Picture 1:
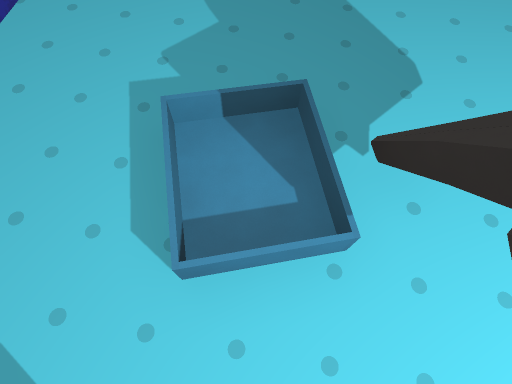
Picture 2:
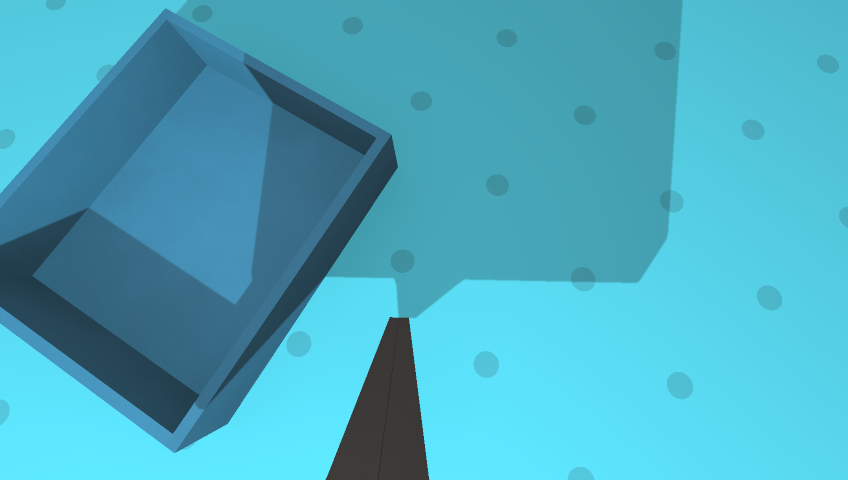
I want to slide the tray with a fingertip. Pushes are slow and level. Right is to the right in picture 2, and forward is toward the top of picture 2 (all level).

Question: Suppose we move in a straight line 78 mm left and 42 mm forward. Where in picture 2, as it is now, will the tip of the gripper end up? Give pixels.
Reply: (207, 223)

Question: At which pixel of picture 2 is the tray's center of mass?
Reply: (204, 215)

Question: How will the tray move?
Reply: It slides along with almost no turn.

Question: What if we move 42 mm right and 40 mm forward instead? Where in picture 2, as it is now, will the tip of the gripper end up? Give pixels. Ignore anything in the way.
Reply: (507, 228)
